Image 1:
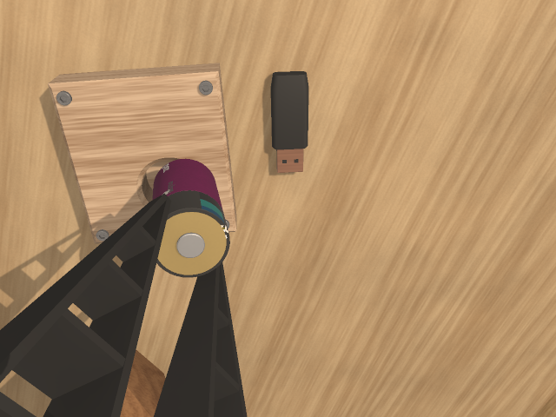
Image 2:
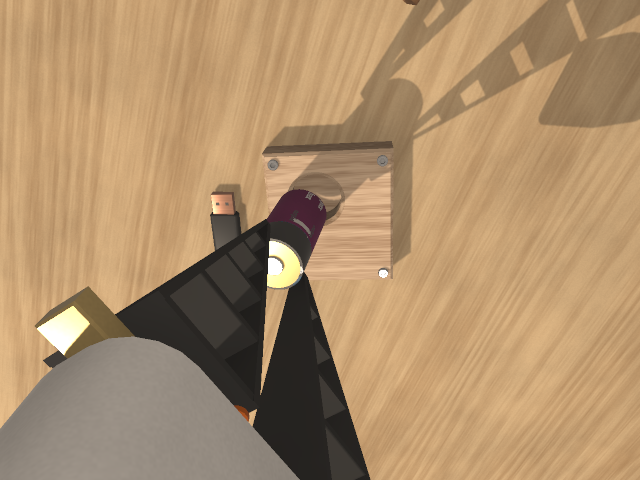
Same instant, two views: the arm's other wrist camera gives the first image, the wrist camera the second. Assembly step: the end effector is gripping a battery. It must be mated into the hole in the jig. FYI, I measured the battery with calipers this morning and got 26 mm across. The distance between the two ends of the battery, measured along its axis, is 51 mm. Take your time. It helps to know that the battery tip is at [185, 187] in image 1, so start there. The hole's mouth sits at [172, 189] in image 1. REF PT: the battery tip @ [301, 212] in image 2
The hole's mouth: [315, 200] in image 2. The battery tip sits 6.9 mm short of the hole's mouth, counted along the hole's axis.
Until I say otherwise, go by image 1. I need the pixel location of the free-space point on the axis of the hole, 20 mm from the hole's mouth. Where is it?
[166, 212]

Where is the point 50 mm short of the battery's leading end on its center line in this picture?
[190, 244]

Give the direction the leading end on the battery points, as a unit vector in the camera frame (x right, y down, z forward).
[-0.21, -0.41, 0.89]

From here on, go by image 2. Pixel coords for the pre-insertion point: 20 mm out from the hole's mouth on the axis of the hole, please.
[312, 214]

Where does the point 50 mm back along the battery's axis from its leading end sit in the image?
[273, 265]

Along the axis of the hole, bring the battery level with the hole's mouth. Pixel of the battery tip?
[303, 207]

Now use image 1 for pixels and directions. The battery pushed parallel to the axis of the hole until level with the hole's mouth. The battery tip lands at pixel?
[186, 180]

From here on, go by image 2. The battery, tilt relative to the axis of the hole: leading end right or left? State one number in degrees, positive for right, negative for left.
+6

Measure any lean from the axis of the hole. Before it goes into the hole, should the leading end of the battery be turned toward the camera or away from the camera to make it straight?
away

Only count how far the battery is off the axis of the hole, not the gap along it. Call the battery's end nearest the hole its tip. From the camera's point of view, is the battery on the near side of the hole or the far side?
The far side.

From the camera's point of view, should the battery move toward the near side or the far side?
Toward the near side.
